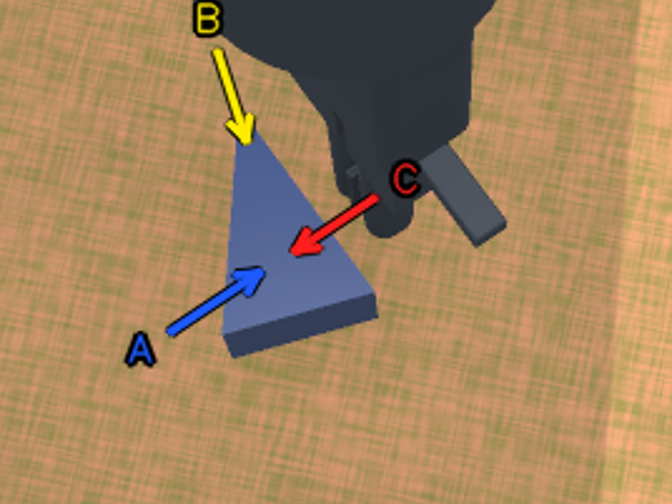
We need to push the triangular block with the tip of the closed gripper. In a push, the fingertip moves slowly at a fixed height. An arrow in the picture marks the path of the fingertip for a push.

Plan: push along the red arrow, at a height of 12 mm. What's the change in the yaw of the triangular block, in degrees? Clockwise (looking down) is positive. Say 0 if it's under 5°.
0
